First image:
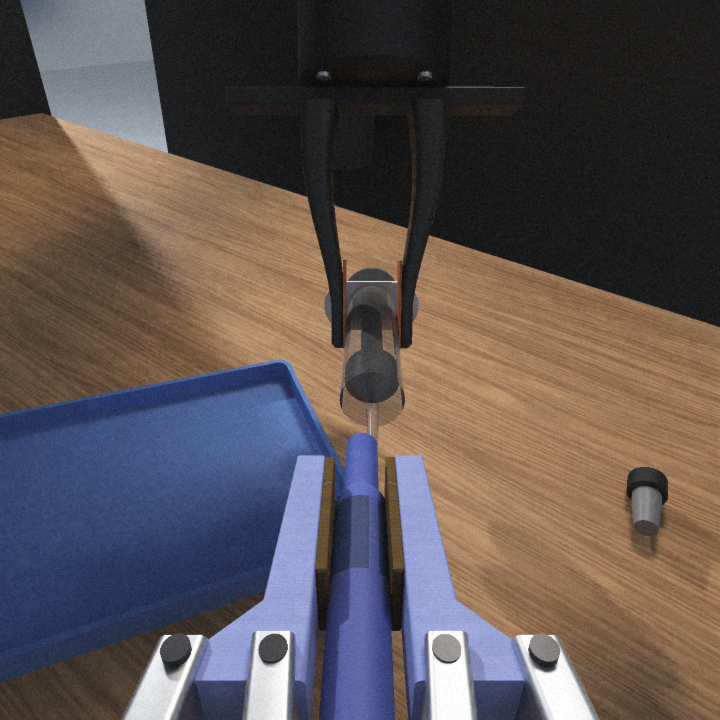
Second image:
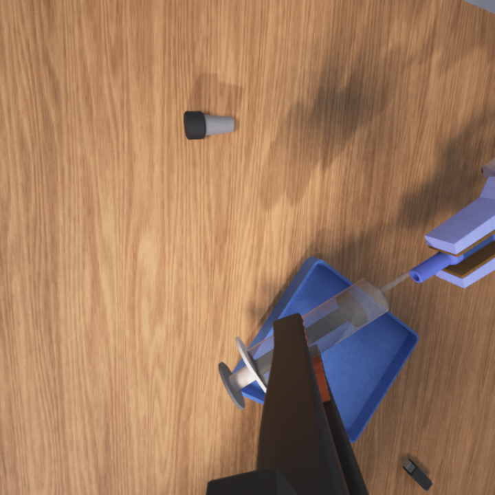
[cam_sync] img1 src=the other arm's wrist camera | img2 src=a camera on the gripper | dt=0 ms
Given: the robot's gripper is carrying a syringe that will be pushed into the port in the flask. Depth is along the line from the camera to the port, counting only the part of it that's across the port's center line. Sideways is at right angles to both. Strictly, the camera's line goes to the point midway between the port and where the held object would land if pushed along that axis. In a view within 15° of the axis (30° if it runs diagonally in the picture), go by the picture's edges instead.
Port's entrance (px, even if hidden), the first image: (362, 444)
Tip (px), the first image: (372, 443)
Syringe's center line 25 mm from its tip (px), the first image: (372, 395)
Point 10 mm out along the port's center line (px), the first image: (362, 423)
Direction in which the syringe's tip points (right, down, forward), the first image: [-0.01, 0.49, -0.87]
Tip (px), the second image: (407, 273)
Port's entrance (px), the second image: (414, 276)
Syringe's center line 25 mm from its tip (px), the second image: (370, 297)
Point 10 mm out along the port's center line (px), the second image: (400, 286)
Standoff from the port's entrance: 2.7 mm
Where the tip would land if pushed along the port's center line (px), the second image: (411, 271)
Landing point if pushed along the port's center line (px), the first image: (372, 449)
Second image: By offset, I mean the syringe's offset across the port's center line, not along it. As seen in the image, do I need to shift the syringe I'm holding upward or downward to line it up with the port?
downward
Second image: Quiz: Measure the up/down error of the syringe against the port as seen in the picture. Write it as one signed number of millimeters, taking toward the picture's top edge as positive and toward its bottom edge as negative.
+3.4 mm
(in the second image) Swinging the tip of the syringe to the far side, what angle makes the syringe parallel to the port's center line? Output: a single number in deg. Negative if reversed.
0
